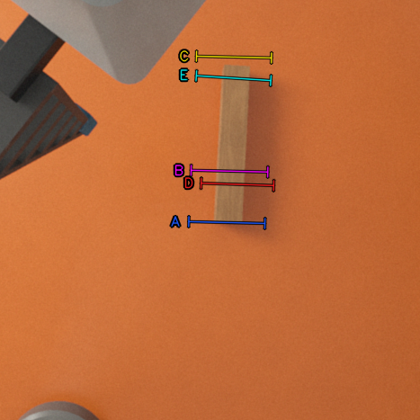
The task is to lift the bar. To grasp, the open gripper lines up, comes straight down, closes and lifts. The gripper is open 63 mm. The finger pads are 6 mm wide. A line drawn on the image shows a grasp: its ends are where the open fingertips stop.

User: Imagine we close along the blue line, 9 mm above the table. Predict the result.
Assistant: It's held firmly, and lifts cleanly.
